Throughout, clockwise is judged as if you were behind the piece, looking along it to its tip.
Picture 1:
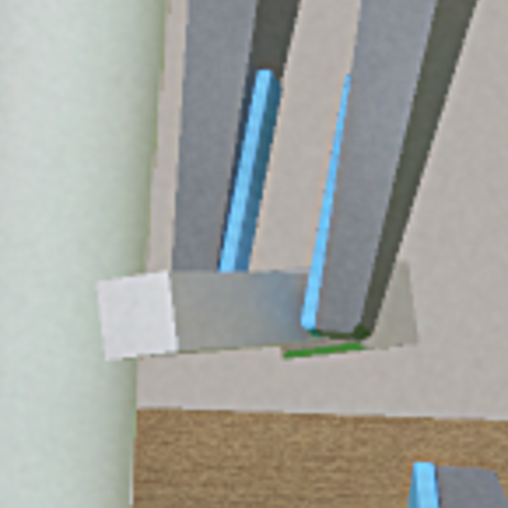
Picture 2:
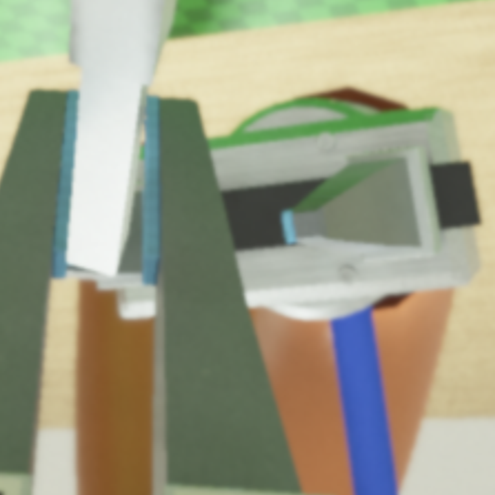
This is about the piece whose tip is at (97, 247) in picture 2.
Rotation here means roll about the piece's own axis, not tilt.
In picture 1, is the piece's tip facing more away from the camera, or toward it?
Toward
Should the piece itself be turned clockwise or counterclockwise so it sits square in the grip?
Counterclockwise
